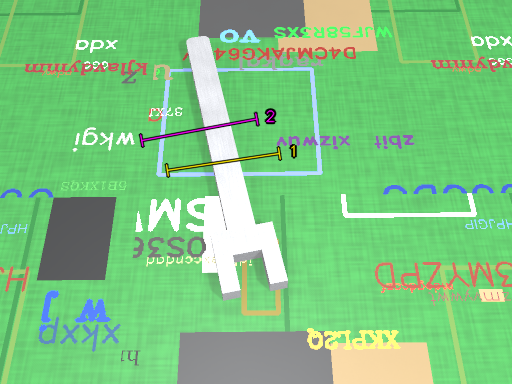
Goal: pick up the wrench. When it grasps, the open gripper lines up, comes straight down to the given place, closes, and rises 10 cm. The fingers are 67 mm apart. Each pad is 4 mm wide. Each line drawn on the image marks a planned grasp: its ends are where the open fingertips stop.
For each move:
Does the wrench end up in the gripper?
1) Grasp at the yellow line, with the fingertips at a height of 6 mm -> Yes.
